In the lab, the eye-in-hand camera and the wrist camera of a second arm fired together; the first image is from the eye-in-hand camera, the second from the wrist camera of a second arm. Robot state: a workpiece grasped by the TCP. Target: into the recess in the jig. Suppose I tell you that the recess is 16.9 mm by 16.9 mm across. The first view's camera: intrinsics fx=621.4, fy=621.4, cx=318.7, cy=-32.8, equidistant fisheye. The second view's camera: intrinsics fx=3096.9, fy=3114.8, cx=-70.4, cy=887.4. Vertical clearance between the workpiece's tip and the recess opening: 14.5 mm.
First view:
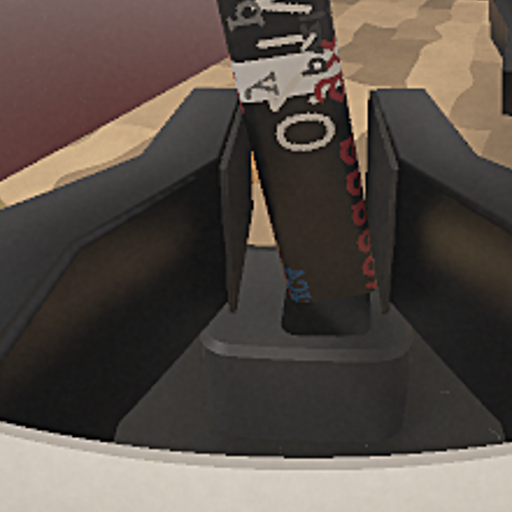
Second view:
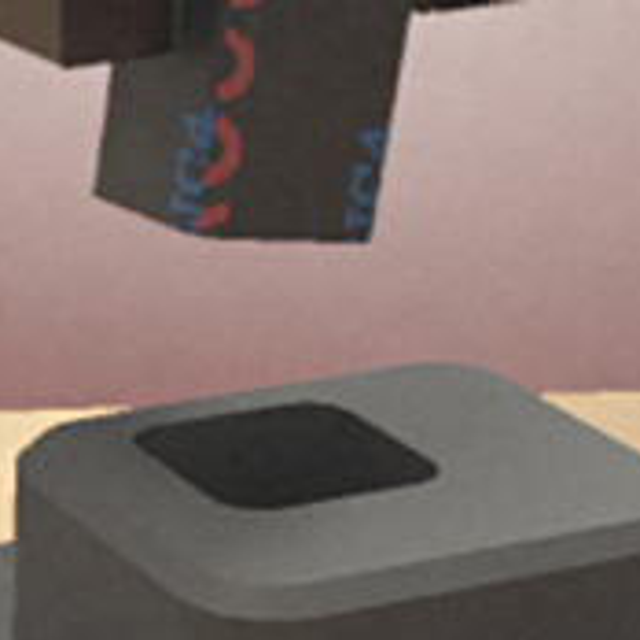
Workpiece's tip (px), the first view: (333,270)
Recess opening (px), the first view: (327,308)
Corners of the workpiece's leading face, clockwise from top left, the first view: (291,251), (371,239), (380,291), (290,304)

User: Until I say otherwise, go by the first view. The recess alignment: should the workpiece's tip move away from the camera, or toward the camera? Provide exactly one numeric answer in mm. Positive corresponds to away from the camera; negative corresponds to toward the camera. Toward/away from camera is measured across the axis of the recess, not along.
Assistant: 6.6

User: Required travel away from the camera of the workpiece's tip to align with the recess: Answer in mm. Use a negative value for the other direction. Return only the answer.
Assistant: 6.6

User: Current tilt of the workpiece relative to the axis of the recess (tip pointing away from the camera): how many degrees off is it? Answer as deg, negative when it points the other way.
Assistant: 3
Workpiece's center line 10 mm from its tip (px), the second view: (254,64)
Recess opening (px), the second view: (284,454)
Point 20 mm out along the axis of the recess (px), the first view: (327,225)
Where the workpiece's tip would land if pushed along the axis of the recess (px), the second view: (220,425)
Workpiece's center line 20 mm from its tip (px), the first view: (312,177)
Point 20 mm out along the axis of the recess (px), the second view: (302,159)
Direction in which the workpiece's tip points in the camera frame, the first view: [0.17, 0.96, 0.21]
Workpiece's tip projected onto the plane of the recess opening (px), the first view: (332,330)

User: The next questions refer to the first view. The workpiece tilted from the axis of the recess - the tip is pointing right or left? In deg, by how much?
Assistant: Right, 10°

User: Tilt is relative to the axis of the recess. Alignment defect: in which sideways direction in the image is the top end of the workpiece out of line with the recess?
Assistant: Left
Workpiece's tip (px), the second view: (230,218)
